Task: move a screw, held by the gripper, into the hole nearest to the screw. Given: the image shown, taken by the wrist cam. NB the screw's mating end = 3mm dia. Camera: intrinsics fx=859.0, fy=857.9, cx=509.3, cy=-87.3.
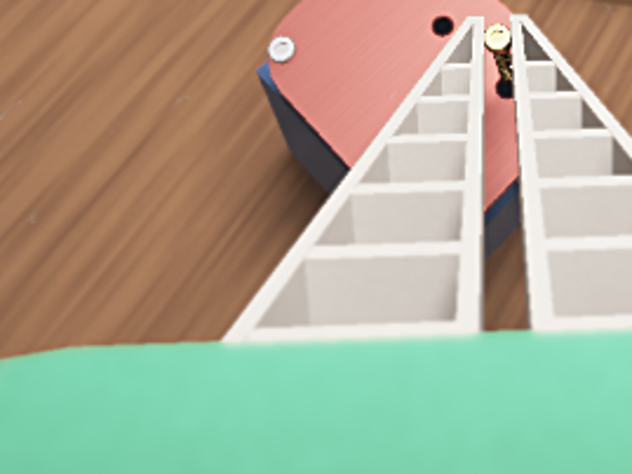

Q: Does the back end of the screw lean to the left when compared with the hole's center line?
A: Yes
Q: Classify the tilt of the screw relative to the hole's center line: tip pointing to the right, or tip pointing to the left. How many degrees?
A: Right, 4.2 degrees
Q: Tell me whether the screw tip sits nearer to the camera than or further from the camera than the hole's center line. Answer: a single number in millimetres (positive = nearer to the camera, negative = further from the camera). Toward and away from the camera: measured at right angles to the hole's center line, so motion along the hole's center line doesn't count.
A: 0.0
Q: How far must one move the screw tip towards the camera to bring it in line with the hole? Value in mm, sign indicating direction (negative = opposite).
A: 0.0
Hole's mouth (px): (506,87)
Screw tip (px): (506,74)
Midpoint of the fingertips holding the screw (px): (497,34)
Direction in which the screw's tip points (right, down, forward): [0.07, 0.45, 0.89]
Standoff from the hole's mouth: 9.1 mm
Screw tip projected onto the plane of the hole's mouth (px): (506,87)
